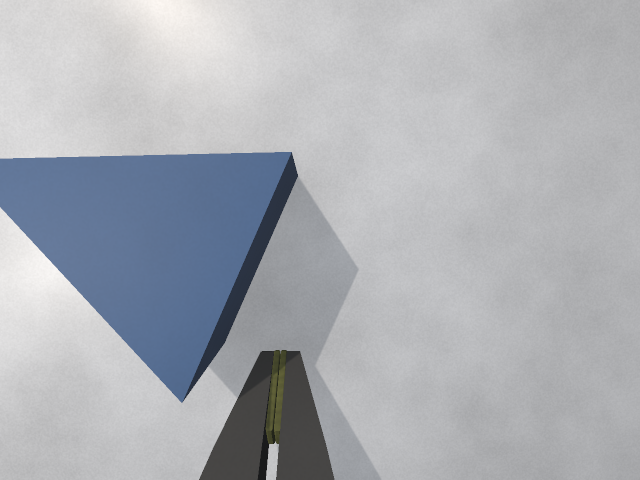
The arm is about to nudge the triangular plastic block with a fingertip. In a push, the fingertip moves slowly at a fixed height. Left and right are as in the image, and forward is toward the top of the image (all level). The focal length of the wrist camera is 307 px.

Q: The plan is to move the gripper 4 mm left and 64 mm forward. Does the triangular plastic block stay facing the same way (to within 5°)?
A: No.
